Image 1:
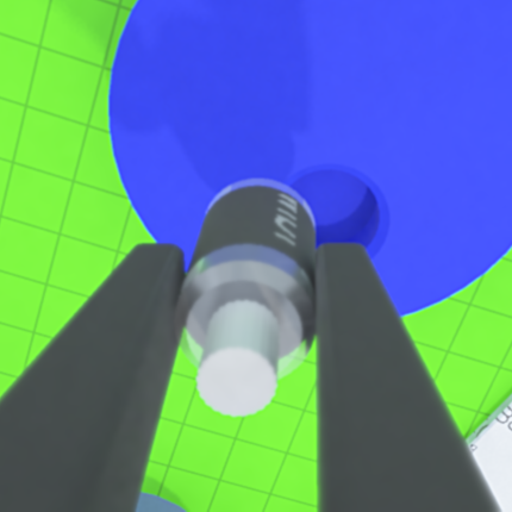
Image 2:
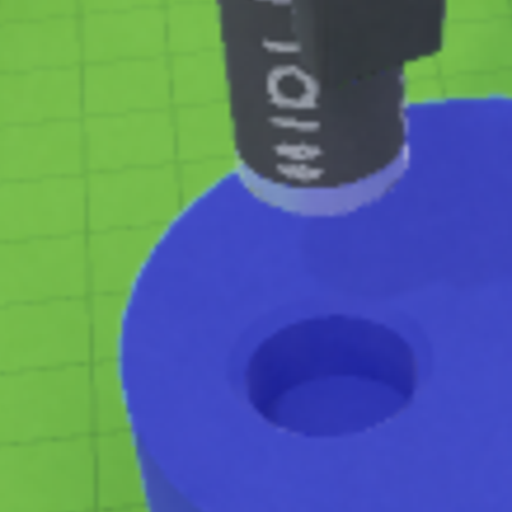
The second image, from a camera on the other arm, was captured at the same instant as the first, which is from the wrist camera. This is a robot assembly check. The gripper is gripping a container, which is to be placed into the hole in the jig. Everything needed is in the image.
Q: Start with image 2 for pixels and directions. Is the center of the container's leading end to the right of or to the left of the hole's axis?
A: Right
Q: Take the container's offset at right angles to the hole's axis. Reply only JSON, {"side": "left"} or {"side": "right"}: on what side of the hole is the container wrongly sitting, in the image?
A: {"side": "right"}
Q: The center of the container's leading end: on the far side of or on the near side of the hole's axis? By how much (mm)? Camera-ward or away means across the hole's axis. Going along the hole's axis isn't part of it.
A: 14.2 mm to the far side
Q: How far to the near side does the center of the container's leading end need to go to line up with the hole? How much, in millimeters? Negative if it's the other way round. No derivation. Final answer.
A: +14.2
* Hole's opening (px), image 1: (328, 221)
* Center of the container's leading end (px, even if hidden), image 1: (259, 226)
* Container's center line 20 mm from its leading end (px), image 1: (252, 277)
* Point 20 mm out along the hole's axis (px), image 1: (330, 266)
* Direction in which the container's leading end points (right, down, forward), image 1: [0.00, -0.33, 0.94]
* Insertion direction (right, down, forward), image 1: [0.00, -0.34, 0.94]
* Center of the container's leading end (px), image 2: (323, 172)
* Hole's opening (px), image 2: (330, 363)
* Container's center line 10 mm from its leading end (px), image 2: (317, 101)
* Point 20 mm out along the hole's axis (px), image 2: (317, 232)
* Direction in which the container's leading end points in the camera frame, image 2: [0.03, 0.64, 0.77]
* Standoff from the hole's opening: 17.1 mm
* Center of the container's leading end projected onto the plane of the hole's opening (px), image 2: (334, 283)
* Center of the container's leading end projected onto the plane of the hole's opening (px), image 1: (265, 191)
